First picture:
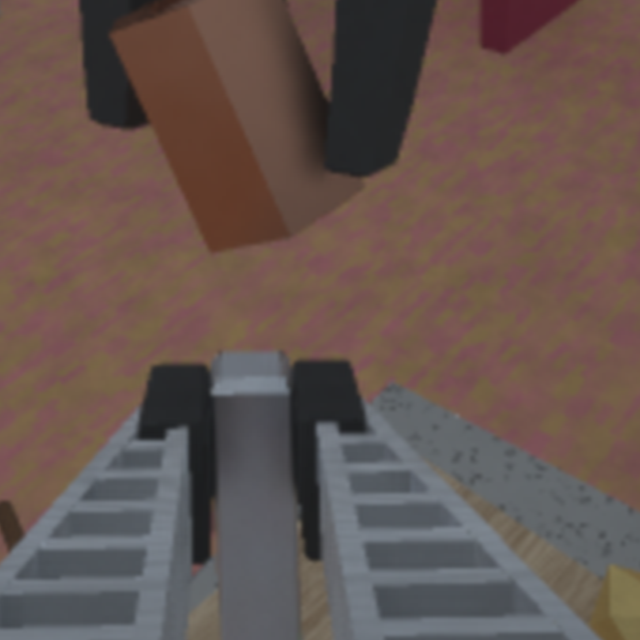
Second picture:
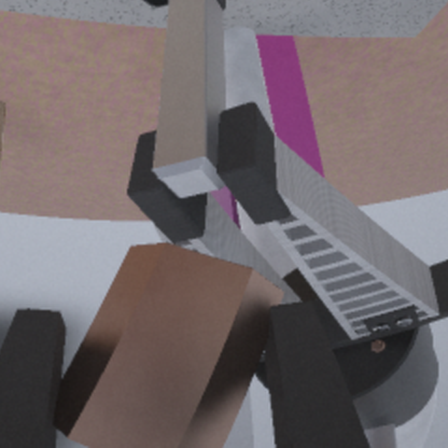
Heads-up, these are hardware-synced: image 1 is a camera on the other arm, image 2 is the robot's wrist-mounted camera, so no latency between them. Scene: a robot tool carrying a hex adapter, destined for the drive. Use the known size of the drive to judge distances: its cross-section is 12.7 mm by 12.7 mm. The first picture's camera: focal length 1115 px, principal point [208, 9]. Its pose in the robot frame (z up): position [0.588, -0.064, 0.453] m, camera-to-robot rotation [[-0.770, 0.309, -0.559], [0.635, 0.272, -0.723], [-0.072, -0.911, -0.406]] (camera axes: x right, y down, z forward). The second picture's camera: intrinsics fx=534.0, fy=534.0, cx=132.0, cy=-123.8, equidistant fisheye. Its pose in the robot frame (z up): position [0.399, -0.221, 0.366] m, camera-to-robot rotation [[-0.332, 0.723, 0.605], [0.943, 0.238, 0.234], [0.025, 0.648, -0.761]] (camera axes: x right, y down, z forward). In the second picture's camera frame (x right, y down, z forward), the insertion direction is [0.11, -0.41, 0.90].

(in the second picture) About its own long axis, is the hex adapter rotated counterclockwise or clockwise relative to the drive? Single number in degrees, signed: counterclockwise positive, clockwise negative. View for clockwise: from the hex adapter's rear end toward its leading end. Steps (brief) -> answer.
Across its leading end, its midline runs from [151, 258] to [270, 280]
Matched to the drive, that would run from [150, 257] to [270, 280]
So it's rolled about 2° counterclockwise
Answer: 2
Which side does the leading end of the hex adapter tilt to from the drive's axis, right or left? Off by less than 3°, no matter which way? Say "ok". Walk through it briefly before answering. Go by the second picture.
Leading end at [206, 270]
30 mm back along its center line: [140, 415]
If it were straight, that would be at [198, 425]
The difference has a component of 59.5 px left
At about 6.44 px/mm, that's 59.5 / 6.44 = 9.2 mm
Its rear end leans asin(9.2 / 30) = 18° that way, so its leading end points right
Answer: right
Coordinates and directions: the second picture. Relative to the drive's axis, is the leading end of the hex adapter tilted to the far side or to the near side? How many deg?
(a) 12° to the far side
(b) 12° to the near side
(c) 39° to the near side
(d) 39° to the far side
b
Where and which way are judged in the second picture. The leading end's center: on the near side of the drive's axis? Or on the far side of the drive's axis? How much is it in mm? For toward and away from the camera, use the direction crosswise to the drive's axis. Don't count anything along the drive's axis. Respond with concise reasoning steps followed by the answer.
The second picture: leading end at [206, 270], drive at [190, 184]
The first picture: leading end at [284, 206], drive at [250, 364]
Let g be the gap along the axis, d the offset away from the second picture's camera, and s the offset to the right in the second picture
s ≈ 3.9 mm
In the second picture it looks 16.5 mm out along the axis: 0.84 g + 0.54 d - 0.01 s = 16.5
In the first picture it looks 23.3 mm out along the axis: 0.91 g - 0.37 d - 0.18 s = 23.3
Solving: g = 23.8 mm, d = -6.4 mm
Answer: near side, 6.4 mm
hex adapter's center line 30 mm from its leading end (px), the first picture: [207, 33]
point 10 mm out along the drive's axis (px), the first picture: [247, 302]
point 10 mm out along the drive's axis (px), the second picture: [188, 223]
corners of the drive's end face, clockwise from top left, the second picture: [157, 177], [202, 166], [222, 190], [179, 200]
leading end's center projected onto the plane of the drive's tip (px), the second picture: [209, 168]
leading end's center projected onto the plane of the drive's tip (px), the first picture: [289, 352]
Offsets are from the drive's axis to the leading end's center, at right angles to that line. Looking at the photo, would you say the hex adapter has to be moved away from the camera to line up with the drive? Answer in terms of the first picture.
No
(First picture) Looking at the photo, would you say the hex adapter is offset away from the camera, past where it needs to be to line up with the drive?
Yes
